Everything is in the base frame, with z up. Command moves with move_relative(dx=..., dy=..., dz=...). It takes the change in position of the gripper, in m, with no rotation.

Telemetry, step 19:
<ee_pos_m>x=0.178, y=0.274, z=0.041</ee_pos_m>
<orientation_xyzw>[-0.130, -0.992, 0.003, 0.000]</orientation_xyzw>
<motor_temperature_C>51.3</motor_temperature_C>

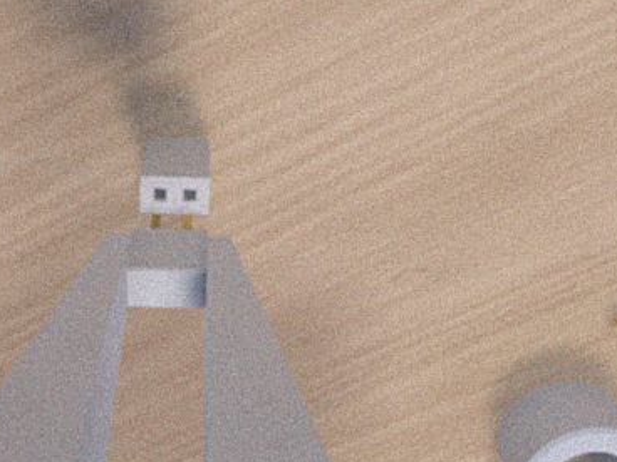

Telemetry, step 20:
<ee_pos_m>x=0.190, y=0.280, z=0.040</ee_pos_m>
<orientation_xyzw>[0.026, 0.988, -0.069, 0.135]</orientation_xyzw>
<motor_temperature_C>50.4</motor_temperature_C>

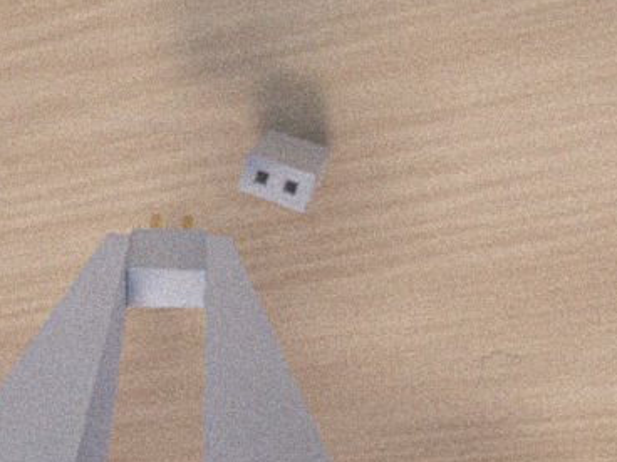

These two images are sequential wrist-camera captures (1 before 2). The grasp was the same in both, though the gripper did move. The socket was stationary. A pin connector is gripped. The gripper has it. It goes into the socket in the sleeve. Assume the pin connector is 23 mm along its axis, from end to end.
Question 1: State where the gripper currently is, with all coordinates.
x=0.190, y=0.280, z=0.040

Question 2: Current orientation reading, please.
[0.026, 0.988, -0.069, 0.135]

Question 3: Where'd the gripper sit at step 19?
x=0.178, y=0.274, z=0.041
